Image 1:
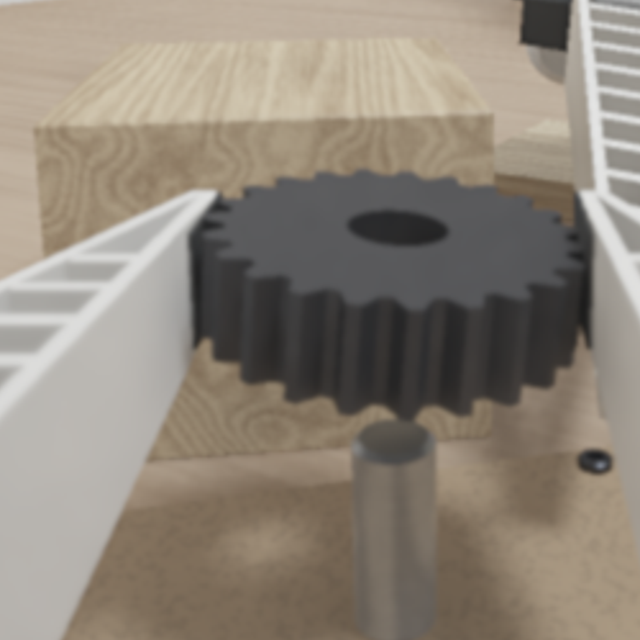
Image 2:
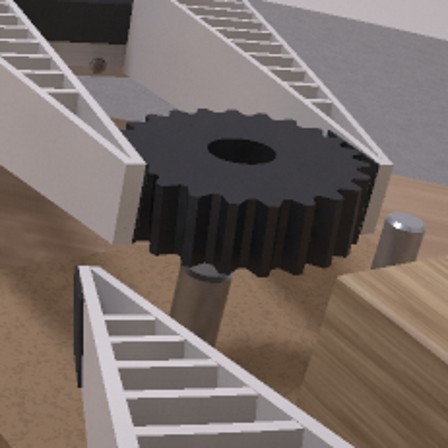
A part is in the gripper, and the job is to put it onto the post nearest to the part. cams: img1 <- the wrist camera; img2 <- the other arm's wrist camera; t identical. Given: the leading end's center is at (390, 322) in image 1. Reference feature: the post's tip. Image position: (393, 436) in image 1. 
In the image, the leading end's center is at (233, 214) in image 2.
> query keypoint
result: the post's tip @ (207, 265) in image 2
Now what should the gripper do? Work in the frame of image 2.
Swing the part's upper end 5 degrees to the right, pivoting on its leading end. Move the part 2.6 mm to the left and 3.2 mm away from the viewer. Then push it straight on.
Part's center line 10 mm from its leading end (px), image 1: (396, 244)
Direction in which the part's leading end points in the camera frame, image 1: [-0.09, 0.97, 0.22]
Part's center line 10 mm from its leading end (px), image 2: (240, 162)
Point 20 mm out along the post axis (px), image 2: (229, 168)
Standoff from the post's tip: 12.8 mm
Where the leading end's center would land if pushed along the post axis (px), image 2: (219, 275)
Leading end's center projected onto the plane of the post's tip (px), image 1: (391, 419)
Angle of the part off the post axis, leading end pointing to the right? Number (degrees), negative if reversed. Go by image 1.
-5
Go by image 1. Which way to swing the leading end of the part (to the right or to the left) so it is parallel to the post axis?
Right
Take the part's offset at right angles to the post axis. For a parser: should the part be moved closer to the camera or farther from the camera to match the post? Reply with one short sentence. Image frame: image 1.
It should be moved closer to the camera.
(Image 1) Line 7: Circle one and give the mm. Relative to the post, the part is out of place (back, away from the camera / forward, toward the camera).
Back, away from the camera, 4.1 mm
